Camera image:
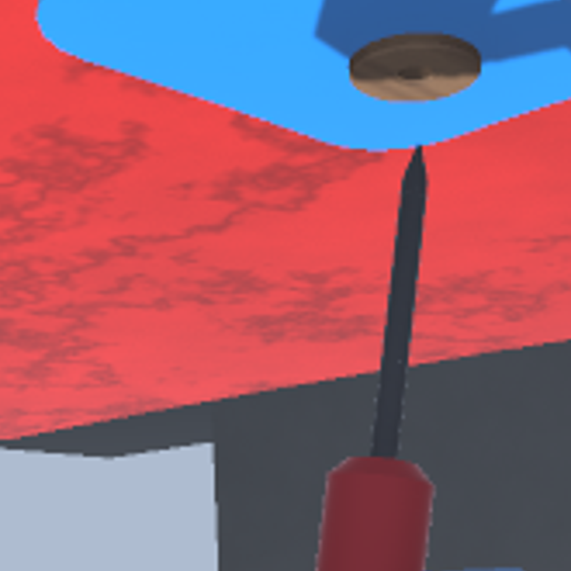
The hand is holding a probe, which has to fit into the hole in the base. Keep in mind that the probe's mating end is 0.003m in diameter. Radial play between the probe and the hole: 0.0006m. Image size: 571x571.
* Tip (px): [419, 144]
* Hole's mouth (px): [415, 76]
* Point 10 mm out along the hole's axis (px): [422, 153]
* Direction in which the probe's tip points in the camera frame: [0.12, -0.99, 0.06]
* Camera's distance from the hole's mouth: 13.3 cm
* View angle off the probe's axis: 67°
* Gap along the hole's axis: 9.8 mm
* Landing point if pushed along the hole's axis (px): [412, 68]
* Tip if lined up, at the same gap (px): [422, 151]
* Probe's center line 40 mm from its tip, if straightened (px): [444, 497]
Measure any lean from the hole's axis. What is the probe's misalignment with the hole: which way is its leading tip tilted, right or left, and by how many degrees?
Right, 10 degrees
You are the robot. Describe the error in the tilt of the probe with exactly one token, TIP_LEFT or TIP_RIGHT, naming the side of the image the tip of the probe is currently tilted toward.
TIP_RIGHT
